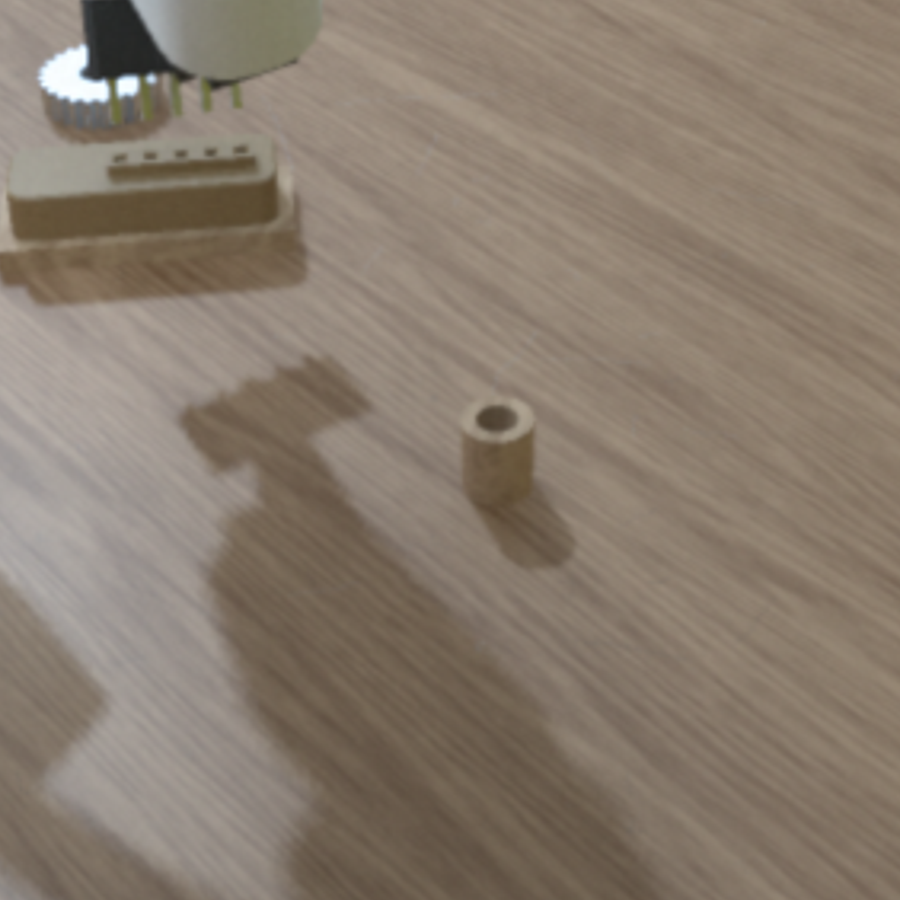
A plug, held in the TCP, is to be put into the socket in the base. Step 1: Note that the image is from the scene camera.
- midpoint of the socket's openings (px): (181, 153)
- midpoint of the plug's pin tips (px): (176, 115)
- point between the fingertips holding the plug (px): (167, 46)
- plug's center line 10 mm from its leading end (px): (173, 76)
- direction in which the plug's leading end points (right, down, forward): [0.07, 0.99, 0.12]
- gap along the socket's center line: 23 mm
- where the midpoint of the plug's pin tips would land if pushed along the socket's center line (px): (184, 192)
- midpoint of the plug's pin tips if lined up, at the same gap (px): (173, 78)

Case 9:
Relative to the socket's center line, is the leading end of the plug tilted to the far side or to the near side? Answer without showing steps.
near side

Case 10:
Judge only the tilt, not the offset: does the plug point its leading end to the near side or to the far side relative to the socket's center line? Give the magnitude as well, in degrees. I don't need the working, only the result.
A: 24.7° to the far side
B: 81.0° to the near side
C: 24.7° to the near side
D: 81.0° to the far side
C

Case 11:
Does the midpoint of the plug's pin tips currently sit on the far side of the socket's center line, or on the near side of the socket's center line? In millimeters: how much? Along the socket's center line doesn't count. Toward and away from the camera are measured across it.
near side, 20 mm

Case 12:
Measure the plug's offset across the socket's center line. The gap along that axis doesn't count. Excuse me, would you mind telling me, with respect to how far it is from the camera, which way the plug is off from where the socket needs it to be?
Too near the camera

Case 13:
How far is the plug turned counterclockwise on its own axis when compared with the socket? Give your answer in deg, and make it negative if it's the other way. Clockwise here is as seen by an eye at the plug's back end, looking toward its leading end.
21.6
